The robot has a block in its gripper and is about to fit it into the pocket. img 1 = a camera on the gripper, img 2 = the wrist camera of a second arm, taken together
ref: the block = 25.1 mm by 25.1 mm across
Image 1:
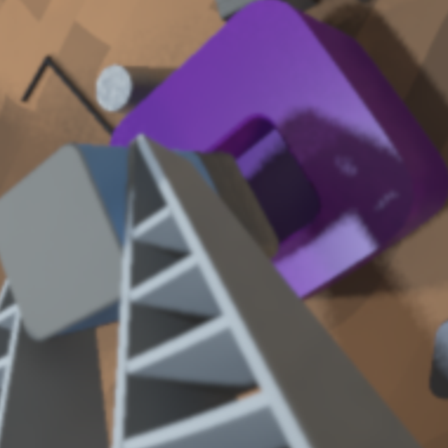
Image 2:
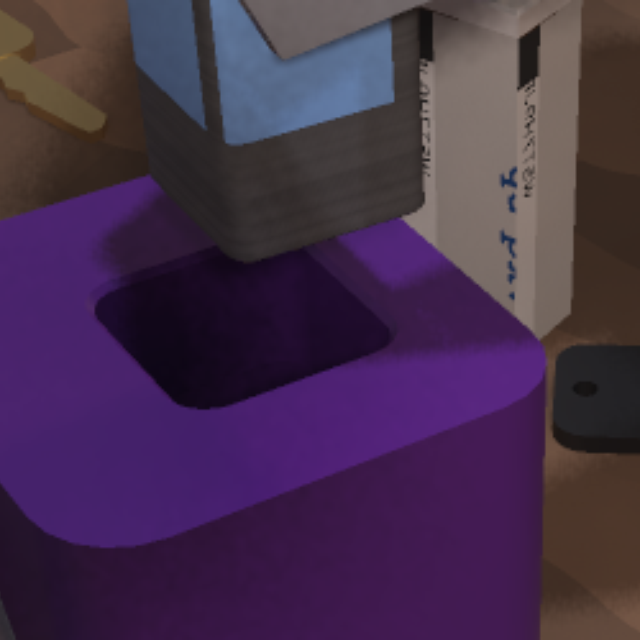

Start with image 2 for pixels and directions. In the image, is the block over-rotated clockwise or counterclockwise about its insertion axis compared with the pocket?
clockwise
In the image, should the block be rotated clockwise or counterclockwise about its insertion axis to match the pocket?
counterclockwise
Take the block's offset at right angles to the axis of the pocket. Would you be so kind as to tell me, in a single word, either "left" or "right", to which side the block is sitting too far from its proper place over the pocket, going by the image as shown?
right
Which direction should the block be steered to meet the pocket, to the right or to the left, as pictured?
It should be steered to the left.
